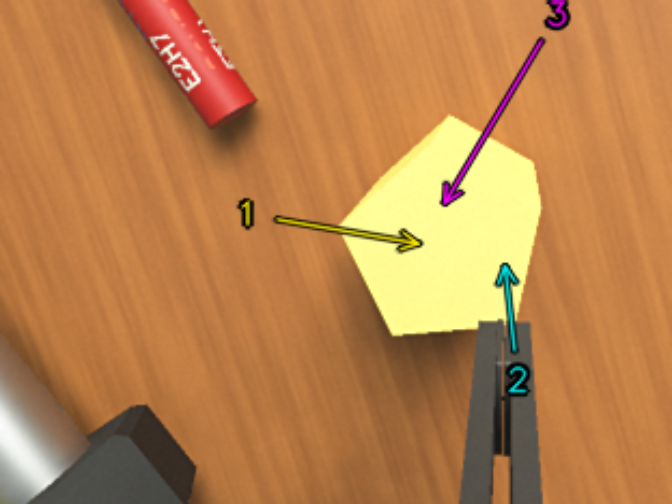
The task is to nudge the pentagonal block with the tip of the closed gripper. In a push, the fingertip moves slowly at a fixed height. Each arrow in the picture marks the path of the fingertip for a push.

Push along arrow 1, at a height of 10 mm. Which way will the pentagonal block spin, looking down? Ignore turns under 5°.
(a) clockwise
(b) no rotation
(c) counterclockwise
c
